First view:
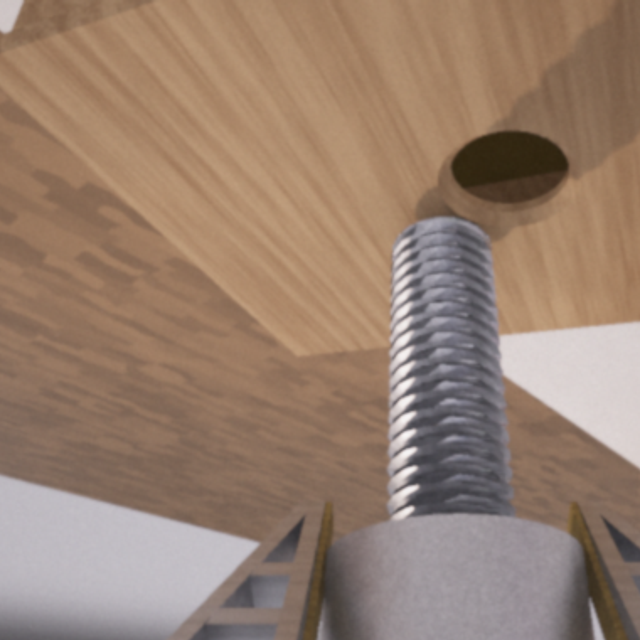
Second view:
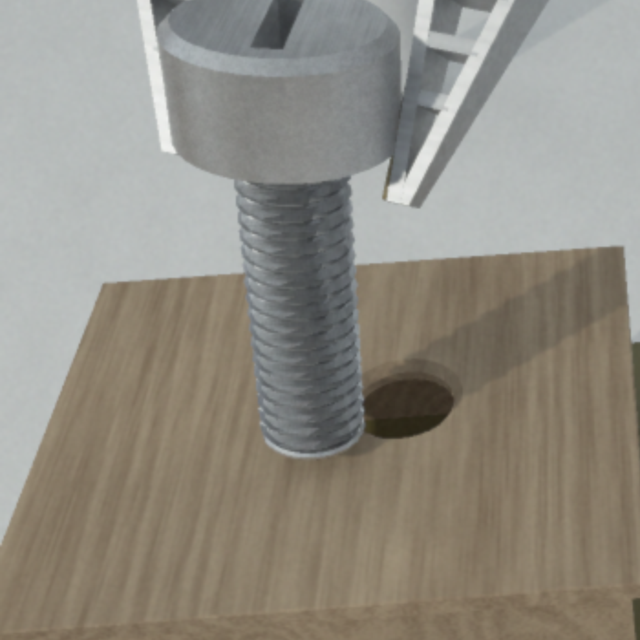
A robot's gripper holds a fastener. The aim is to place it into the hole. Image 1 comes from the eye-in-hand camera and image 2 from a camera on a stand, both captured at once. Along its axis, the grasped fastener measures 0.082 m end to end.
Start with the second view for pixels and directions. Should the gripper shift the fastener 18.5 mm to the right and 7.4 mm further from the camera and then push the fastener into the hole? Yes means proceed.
No. Swing the fastener's rear end 9° to the left and 4° nearer to the camera, pivoting on its tip. Then make that move, and push it straight in.
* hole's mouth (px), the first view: (508, 183)
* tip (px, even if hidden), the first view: (441, 250)
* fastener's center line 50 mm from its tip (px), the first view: (450, 485)
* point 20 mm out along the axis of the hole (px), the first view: (504, 281)
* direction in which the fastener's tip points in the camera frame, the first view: [0.00, -0.86, 0.52]
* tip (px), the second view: (313, 432)
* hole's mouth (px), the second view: (402, 397)
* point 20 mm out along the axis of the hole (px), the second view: (384, 321)
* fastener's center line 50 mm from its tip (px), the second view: (294, 201)
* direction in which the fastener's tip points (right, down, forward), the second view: [-0.08, 0.80, 0.59]
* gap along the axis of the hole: 3.2 mm
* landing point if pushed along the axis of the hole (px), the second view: (317, 443)
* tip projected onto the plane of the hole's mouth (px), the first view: (442, 237)
